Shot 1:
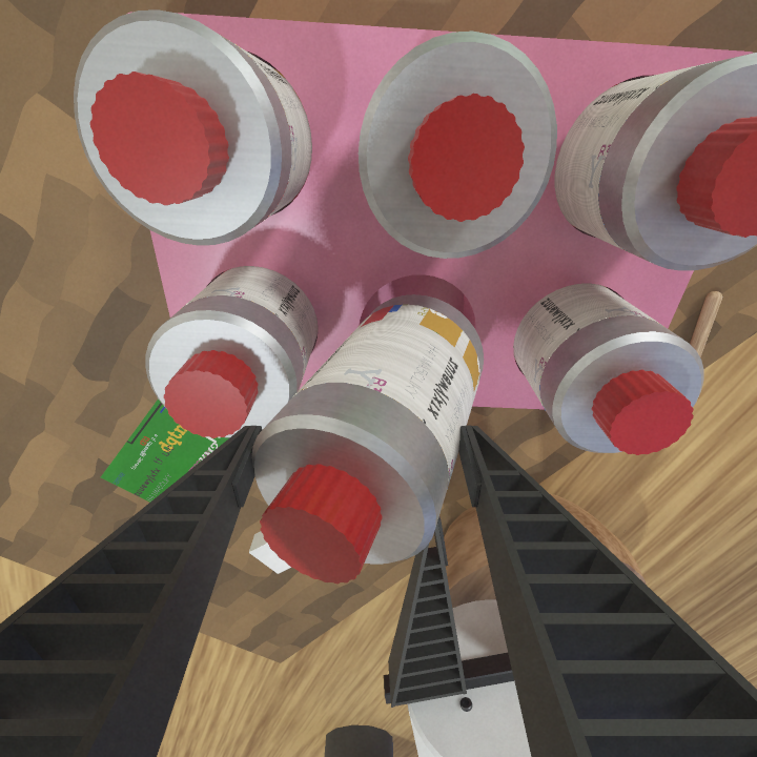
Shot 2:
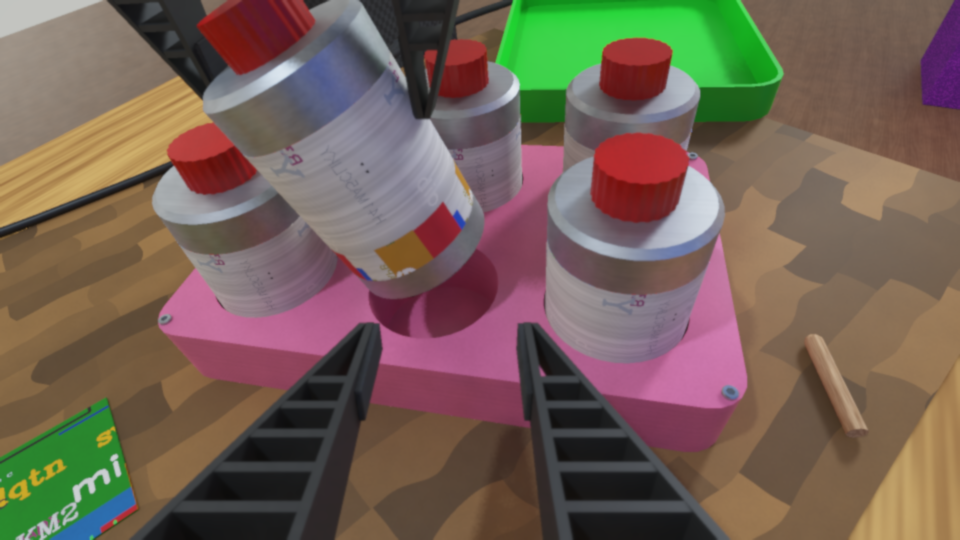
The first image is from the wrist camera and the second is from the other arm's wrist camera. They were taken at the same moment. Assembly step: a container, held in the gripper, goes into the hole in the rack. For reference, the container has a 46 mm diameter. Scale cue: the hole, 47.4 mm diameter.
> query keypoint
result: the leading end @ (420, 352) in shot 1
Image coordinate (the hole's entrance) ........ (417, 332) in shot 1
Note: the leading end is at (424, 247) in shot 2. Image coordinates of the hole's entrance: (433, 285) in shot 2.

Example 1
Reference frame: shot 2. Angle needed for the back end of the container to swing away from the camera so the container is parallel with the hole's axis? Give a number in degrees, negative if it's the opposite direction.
-5.3

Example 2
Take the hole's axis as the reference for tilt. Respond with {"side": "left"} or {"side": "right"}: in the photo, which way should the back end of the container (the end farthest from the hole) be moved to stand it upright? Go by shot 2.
{"side": "right"}

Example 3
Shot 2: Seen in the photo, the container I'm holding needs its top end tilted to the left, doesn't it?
No

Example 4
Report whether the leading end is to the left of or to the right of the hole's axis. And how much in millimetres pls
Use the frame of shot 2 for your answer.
Right, 0.1 mm
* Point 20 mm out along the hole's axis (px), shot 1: (421, 355)
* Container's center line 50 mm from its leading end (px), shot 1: (370, 439)
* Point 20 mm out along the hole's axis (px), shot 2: (424, 245)
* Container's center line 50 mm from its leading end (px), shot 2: (333, 124)
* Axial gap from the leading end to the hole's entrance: 18.6 mm
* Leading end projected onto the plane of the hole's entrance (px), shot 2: (433, 284)
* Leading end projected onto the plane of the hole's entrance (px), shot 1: (416, 332)
